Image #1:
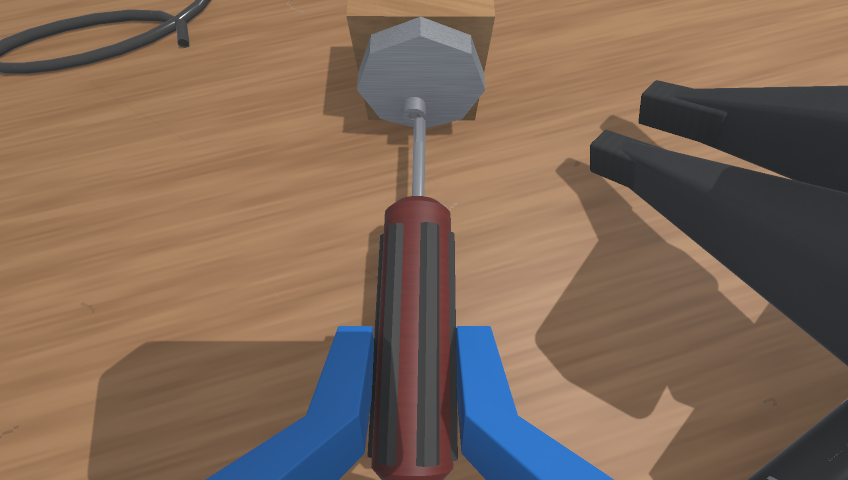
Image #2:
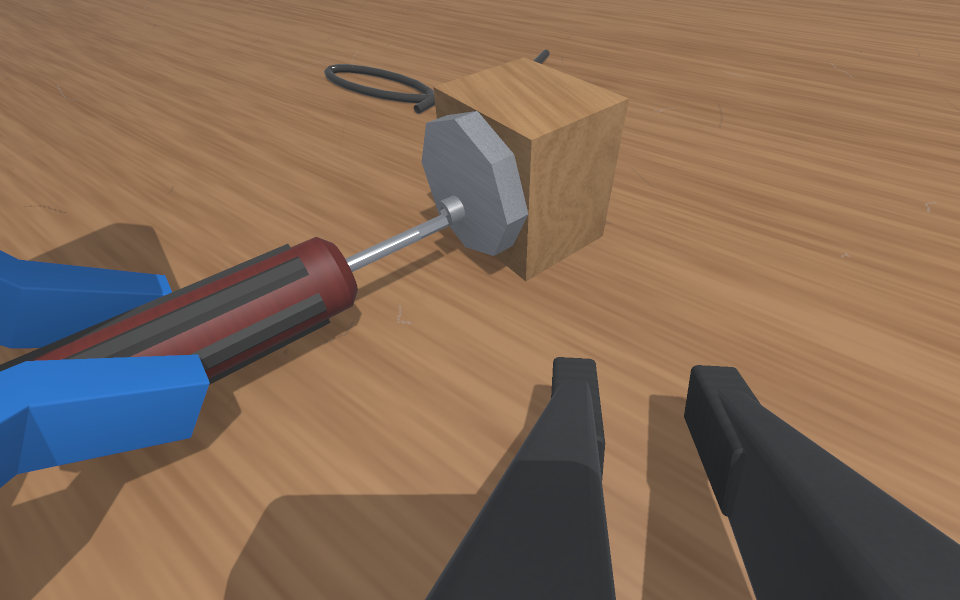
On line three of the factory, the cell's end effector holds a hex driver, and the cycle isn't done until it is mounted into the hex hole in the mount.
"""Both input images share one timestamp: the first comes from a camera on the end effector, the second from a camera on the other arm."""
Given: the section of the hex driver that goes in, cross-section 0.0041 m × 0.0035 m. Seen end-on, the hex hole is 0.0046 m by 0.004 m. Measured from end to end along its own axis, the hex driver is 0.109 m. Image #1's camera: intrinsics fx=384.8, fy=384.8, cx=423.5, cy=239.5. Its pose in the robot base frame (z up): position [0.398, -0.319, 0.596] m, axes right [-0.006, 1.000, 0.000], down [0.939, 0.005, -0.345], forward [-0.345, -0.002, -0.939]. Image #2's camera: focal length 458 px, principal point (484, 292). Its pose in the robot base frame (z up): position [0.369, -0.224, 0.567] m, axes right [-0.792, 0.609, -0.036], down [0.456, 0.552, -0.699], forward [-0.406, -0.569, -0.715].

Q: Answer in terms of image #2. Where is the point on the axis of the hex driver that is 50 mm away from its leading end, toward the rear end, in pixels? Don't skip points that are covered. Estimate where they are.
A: (283, 295)

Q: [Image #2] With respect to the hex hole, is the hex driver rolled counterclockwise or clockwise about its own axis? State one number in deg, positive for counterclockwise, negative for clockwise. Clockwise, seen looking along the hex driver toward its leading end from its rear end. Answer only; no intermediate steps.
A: 0.0

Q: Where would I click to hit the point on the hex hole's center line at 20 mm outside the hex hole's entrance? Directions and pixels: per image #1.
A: (413, 166)

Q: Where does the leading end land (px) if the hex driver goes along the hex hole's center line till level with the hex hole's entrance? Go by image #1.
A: (419, 117)

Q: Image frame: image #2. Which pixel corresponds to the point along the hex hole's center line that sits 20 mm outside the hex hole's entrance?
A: (386, 240)

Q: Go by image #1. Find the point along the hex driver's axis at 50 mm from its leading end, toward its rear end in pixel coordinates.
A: (416, 256)

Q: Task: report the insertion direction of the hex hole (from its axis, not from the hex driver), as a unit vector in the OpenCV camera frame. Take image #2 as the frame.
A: [0.79, -0.46, 0.41]

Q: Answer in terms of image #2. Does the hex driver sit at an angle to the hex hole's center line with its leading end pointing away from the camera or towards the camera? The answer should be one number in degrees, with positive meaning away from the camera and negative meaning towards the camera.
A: -0.4

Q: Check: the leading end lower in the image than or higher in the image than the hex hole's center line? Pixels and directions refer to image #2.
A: lower

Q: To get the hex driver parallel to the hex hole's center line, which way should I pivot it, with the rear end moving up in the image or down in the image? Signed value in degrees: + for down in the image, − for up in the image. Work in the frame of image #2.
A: 0.3

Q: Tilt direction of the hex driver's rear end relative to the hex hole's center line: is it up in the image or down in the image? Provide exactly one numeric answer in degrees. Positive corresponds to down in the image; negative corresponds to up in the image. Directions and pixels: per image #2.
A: -0.3

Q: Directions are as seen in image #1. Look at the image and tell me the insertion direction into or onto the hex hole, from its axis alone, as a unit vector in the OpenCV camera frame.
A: [0.01, -0.94, 0.34]

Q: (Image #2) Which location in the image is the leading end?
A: (445, 220)

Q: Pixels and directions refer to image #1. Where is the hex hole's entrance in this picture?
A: (414, 116)

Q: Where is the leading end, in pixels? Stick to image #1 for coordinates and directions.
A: (419, 120)

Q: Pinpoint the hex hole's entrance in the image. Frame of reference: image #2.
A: (444, 213)

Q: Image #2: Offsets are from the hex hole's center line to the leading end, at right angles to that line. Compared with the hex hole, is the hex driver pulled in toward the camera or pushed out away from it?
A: Pulled in

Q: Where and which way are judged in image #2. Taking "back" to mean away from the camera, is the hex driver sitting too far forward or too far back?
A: too far forward

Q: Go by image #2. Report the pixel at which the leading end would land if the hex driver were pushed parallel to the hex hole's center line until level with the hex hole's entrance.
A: (448, 218)

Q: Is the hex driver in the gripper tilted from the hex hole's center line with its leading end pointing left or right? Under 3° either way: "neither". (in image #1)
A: neither

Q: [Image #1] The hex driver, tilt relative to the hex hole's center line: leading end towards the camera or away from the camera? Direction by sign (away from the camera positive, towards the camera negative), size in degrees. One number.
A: 0.0
